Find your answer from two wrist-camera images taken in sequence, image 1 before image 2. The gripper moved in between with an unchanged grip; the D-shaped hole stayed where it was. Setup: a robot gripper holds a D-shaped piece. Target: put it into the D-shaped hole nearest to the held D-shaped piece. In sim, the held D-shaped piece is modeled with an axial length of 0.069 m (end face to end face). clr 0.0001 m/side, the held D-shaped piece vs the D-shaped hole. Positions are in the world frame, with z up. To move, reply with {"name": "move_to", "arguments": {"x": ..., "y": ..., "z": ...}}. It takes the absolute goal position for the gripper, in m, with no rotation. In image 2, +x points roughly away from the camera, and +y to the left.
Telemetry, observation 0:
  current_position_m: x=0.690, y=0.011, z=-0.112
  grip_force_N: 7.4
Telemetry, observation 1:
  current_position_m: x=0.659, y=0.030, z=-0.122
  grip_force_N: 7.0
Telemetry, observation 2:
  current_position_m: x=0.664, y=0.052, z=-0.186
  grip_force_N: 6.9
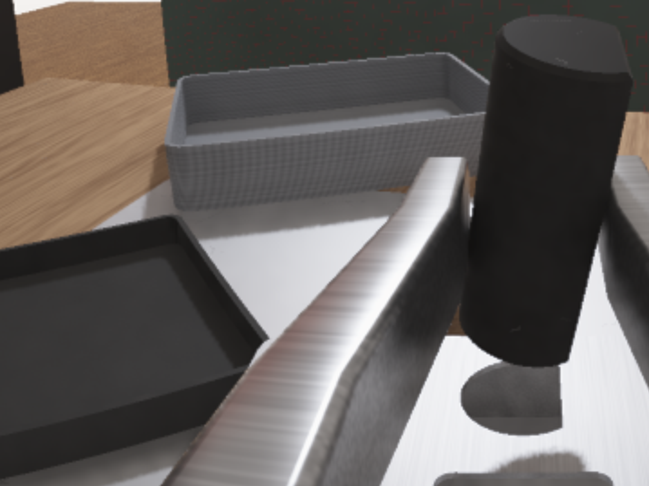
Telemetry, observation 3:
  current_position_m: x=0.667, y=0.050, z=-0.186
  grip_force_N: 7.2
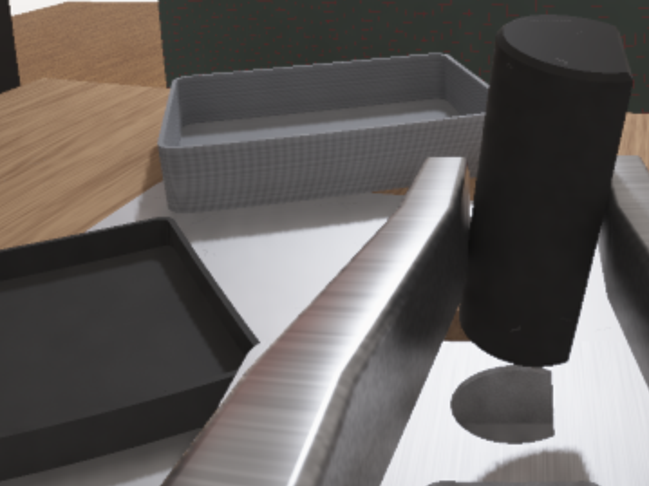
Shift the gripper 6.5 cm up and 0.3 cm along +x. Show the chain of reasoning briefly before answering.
Now at x=0.667, y=0.050, z=-0.186
Move by x=0.003, y=0.000, z=0.065
x: 0.667 + 0.003 = 0.670
y: 0.050 + 0.000 = 0.050
z: -0.186 + 0.065 = -0.121
Final answer: {"name": "move_to", "arguments": {"x": 0.670, "y": 0.050, "z": -0.121}}
